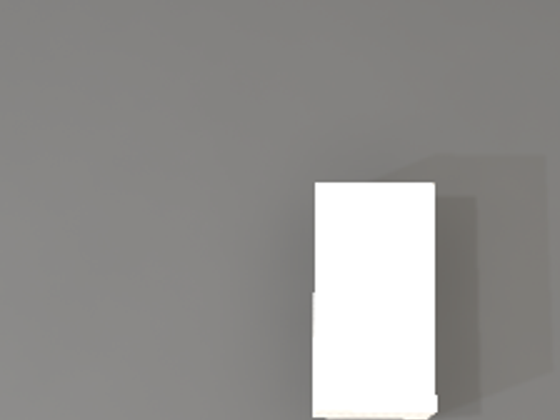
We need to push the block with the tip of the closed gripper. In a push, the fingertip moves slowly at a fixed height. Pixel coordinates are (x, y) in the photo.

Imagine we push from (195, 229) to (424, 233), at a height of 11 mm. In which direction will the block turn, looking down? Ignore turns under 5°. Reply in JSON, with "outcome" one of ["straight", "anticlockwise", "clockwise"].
{"outcome": "clockwise"}
